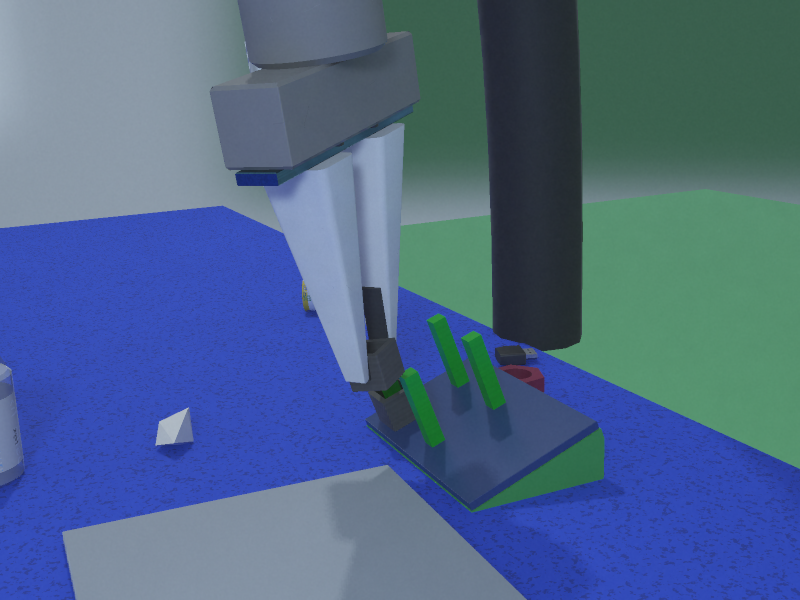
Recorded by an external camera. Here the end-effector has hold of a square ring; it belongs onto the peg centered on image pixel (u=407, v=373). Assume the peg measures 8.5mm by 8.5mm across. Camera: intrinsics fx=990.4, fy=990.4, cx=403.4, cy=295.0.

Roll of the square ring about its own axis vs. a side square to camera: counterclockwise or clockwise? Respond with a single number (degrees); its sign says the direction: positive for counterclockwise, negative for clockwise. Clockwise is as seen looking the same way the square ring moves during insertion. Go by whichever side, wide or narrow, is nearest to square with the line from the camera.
-35

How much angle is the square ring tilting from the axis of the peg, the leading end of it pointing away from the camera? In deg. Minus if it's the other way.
-5

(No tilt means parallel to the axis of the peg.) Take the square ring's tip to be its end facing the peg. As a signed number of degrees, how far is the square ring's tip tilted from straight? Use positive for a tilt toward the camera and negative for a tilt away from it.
+5°

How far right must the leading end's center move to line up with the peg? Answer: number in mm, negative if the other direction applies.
+15.6

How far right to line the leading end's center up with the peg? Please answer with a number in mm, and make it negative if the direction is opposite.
+15.6

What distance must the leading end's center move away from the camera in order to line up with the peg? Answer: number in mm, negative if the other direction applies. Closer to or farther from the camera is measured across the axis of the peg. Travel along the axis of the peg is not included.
+2.8

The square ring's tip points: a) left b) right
a

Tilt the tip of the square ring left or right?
Right

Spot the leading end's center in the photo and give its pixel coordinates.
(378, 381)

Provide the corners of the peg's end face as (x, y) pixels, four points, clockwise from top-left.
(397, 374), (410, 366), (417, 371), (404, 379)

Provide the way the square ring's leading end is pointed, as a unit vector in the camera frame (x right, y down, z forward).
[0.27, 0.92, 0.29]

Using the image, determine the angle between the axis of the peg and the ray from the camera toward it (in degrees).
63°

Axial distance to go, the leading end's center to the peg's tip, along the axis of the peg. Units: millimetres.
3.2 mm

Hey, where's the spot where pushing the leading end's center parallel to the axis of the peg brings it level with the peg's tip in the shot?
(381, 386)
